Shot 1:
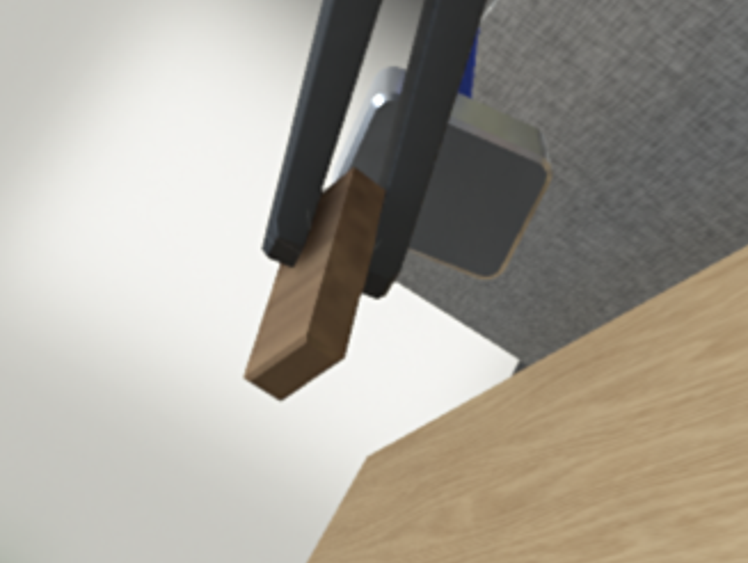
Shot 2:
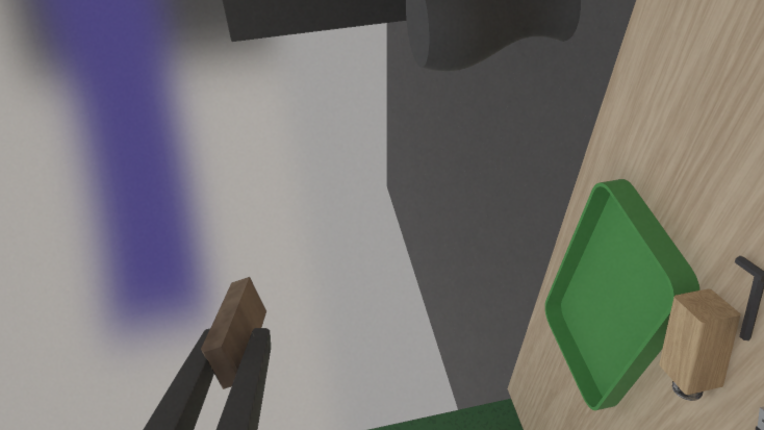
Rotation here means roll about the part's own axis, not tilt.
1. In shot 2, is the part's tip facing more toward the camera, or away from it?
Away

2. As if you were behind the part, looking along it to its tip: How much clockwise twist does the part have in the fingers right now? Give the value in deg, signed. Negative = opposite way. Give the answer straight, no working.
-20

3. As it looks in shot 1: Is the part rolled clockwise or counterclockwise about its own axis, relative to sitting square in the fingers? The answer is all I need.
Clockwise

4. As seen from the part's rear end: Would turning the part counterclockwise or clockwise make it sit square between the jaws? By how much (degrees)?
20° clockwise

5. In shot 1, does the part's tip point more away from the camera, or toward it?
Toward
